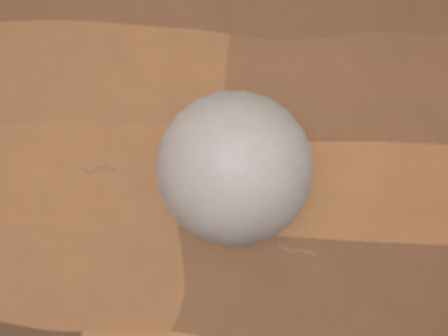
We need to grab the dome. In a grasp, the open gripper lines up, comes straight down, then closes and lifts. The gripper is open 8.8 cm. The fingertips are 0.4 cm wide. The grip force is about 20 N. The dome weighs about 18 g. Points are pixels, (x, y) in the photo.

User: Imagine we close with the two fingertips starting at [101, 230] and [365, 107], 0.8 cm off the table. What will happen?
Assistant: It's held firmly, and lifts cleanly.
